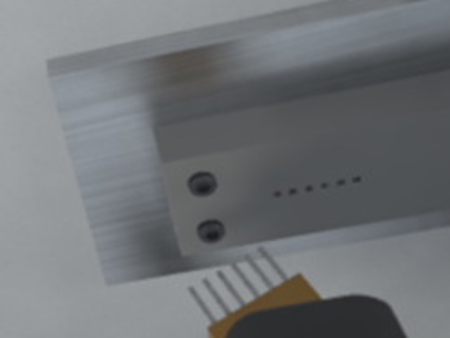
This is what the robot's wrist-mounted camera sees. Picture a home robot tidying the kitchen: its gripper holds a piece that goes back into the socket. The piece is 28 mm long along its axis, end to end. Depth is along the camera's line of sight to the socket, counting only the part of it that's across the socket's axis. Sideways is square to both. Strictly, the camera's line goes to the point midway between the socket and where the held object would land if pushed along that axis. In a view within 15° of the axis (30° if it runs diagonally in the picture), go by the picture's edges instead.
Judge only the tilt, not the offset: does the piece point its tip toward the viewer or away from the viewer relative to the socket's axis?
toward

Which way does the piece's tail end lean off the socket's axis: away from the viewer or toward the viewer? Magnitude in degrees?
away, 11°

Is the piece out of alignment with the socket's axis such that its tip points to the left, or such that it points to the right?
left

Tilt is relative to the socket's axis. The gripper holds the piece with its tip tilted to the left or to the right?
The tip is tilted to the left.
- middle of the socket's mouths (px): x=316, y=187
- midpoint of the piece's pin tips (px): x=225, y=267
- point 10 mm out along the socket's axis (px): x=342, y=238
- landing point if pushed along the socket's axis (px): x=207, y=212
